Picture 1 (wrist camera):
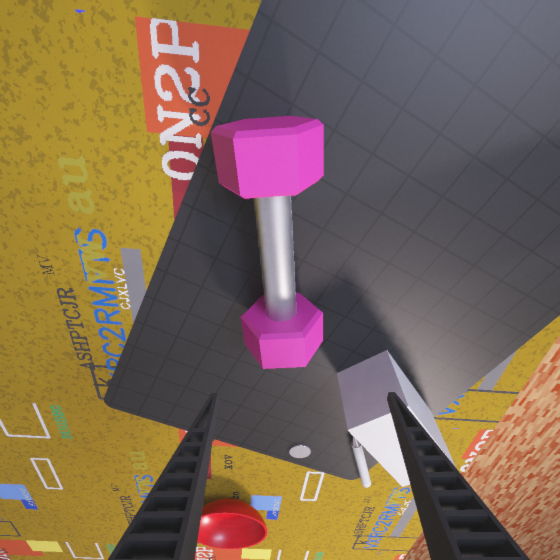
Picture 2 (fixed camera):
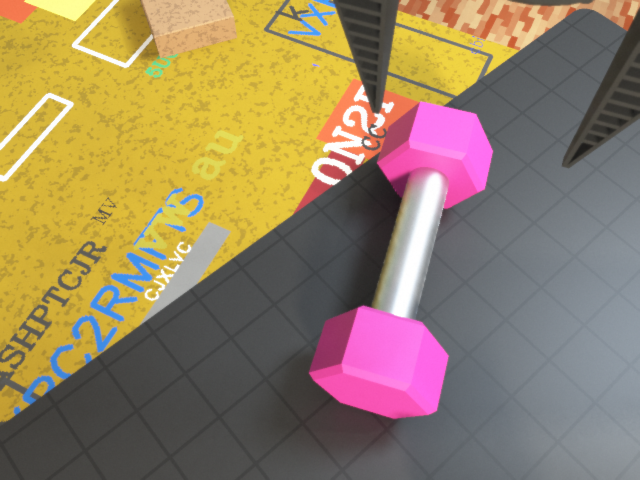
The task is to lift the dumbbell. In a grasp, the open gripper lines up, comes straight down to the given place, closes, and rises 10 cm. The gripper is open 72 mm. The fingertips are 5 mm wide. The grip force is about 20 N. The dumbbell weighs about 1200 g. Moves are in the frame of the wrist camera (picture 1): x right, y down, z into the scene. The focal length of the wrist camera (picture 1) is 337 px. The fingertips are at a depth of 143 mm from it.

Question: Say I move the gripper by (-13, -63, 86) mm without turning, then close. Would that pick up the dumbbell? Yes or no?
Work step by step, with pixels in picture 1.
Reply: Open fingertips: (222, 260) and (328, 259)
Their height above the table: 37 mm
Way in: clear.
The fingers overlap it by 3 mm from their tips.
They meet a corner or a slope.
That's too steep for friction to hold.
Answer: No
